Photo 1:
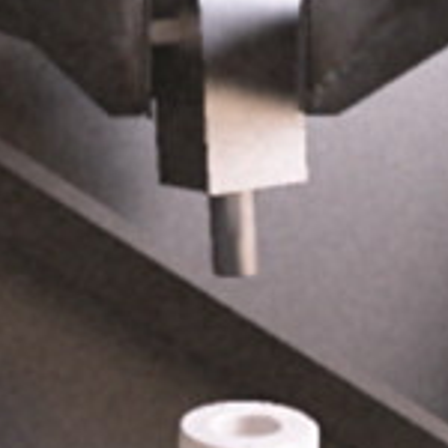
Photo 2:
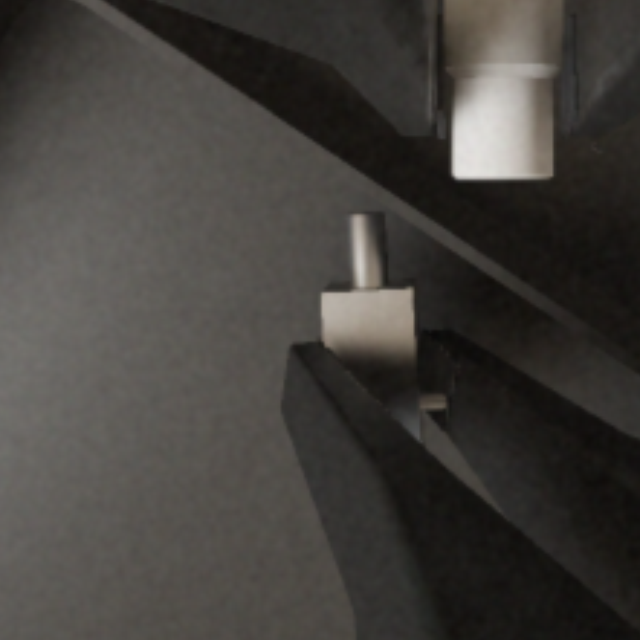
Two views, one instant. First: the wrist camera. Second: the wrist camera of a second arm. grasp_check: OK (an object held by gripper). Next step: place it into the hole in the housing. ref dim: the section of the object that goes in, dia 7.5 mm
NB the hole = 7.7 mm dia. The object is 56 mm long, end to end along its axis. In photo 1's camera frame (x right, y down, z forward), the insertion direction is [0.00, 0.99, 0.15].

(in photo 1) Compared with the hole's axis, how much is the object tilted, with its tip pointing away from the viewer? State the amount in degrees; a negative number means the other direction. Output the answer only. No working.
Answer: 1
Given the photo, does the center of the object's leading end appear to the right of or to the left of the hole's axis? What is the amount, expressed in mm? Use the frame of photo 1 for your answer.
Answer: 1.8 mm left
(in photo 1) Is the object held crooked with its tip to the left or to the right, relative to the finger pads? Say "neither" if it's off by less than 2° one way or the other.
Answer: right
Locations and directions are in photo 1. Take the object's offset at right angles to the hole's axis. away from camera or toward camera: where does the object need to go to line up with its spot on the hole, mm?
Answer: toward camera, 46.4 mm
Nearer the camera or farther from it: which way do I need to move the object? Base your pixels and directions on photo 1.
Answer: Nearer the camera.
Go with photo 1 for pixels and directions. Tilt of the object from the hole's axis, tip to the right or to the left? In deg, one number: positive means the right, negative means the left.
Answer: 3
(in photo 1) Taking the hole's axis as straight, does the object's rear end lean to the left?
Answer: yes
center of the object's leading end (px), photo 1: (235, 272)
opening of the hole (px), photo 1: (247, 424)
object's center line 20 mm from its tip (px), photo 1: (229, 144)
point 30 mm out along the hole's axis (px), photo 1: (251, 164)
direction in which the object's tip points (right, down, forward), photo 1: [0.06, 0.99, 0.16]
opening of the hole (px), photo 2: (503, 177)
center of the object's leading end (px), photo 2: (365, 213)
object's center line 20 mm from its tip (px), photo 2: (371, 315)
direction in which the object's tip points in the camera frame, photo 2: [-0.05, -1.00, -0.05]
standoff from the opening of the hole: 7.6 mm
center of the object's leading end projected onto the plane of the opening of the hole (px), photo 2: (365, 174)
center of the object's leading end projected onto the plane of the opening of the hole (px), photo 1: (235, 319)
